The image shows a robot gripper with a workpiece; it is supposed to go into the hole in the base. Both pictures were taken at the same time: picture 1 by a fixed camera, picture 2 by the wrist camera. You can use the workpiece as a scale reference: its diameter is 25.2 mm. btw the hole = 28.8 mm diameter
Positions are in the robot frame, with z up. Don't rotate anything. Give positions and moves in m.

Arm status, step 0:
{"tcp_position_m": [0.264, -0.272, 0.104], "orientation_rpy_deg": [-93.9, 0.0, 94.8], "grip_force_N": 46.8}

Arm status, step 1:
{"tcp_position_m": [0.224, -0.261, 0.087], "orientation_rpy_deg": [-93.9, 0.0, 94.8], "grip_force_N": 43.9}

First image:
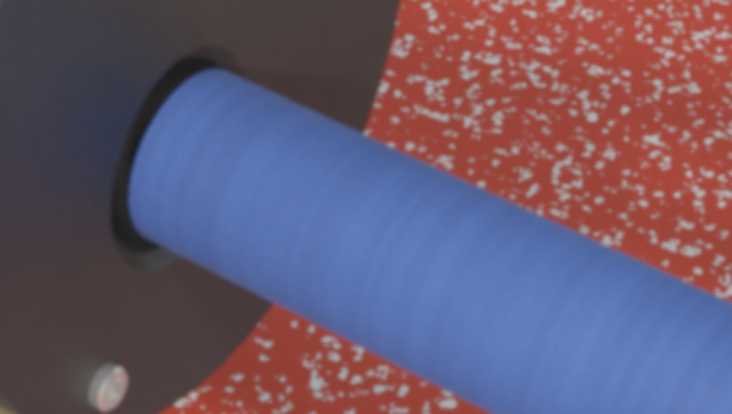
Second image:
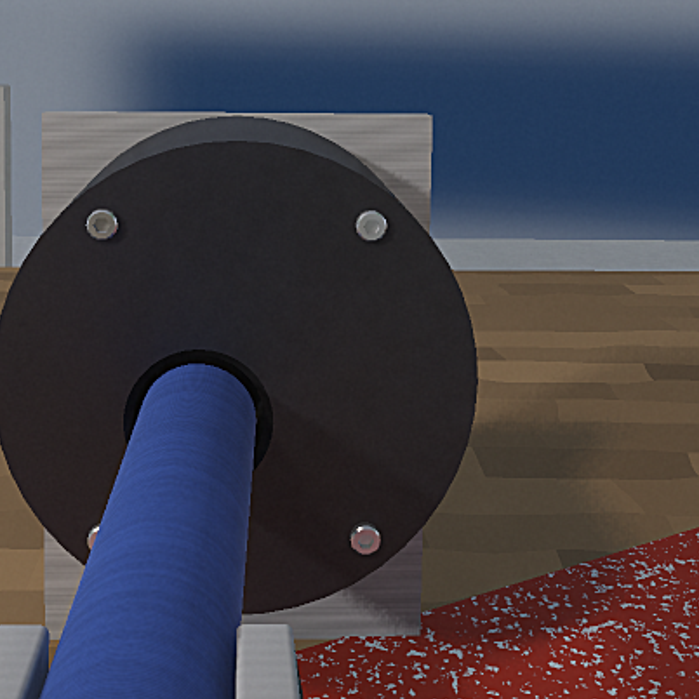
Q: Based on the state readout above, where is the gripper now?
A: [0.224, -0.261, 0.087]
